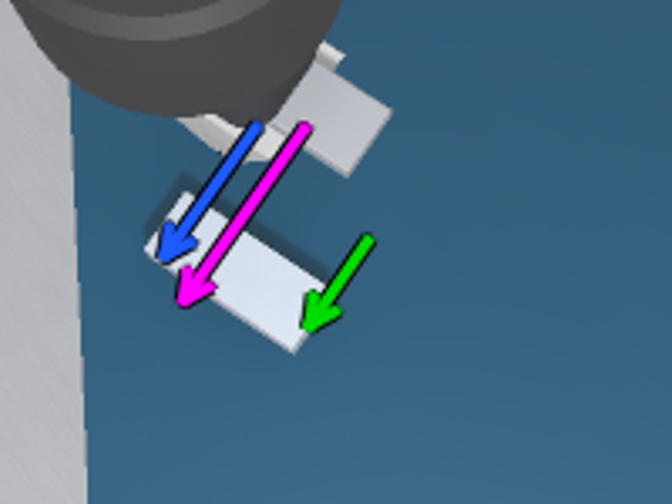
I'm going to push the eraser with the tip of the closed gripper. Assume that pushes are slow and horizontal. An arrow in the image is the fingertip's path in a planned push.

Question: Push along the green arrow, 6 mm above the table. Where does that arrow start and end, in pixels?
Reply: From [368, 240] to [309, 325]

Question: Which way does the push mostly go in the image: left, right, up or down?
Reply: down

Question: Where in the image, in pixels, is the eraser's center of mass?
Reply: [240, 274]

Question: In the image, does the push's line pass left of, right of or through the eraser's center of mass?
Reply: Right of it

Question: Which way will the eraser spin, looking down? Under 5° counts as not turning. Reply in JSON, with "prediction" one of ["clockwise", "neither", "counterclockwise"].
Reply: {"prediction": "clockwise"}
